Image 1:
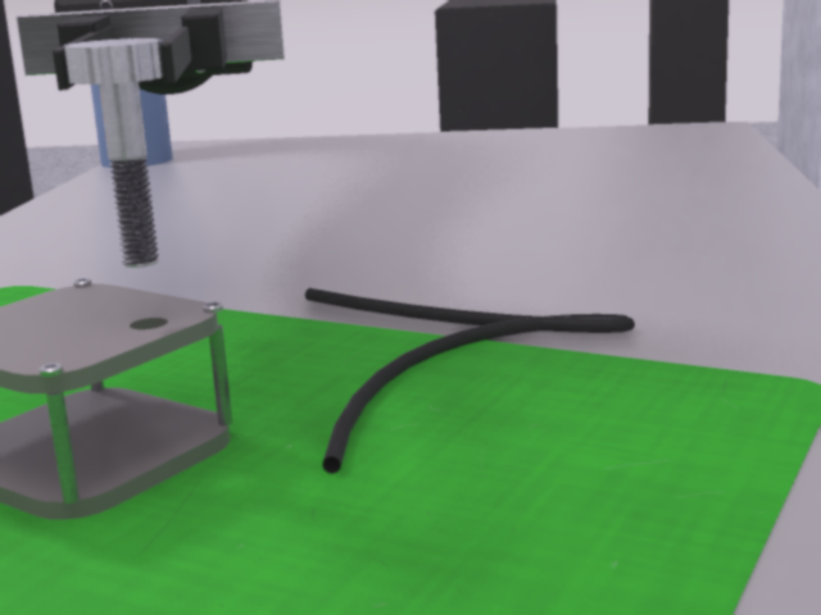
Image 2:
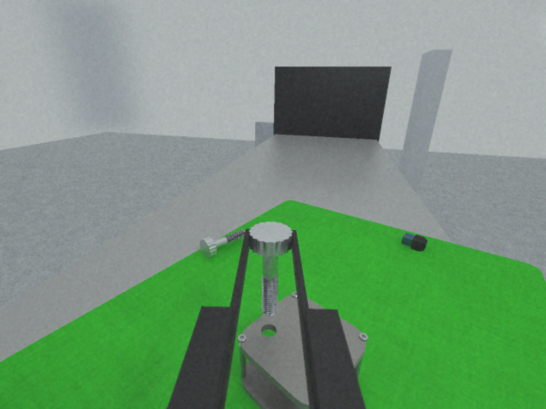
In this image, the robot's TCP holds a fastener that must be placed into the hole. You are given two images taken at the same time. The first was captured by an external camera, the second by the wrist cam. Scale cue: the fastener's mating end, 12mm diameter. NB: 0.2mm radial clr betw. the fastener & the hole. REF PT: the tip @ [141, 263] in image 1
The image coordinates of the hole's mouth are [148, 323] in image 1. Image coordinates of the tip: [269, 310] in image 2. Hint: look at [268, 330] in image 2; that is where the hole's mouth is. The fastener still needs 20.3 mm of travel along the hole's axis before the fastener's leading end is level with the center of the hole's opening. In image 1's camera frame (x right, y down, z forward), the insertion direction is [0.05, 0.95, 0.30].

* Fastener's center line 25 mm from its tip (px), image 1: [131, 185]
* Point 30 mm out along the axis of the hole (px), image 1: [137, 233]
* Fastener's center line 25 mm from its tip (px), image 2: [269, 284]
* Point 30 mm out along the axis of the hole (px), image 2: [269, 300]
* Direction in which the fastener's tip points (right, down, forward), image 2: [-0.01, 0.93, 0.38]
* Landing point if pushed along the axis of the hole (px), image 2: [268, 330]
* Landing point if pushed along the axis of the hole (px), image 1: [148, 323]

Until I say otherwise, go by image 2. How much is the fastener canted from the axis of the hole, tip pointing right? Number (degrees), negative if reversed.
0

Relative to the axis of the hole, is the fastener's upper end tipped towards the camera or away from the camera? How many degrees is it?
0 degrees
